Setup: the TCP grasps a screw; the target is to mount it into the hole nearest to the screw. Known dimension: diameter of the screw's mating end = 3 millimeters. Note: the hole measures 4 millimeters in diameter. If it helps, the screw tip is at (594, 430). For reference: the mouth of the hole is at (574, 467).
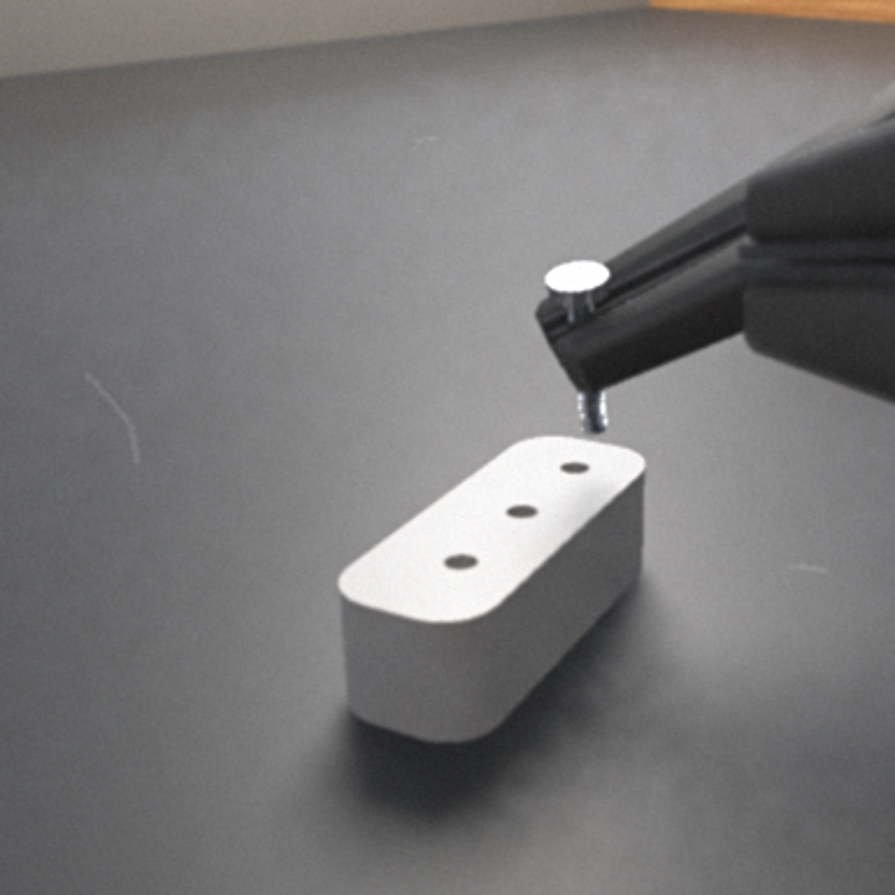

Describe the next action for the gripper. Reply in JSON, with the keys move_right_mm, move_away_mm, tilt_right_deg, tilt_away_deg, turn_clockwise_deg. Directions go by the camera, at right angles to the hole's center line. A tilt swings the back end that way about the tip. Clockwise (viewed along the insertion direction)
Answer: {"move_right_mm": -2.5, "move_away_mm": -1.1, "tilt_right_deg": 6, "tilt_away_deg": 9, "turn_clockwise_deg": 0}
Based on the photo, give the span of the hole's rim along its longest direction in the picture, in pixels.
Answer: 32 px
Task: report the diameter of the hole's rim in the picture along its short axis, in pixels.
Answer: 13 px
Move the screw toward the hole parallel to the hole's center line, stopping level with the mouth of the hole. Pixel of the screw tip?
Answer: (594, 464)
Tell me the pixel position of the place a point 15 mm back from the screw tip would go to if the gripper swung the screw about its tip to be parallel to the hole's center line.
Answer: (595, 315)
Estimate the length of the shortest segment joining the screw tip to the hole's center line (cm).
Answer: 0.27 cm
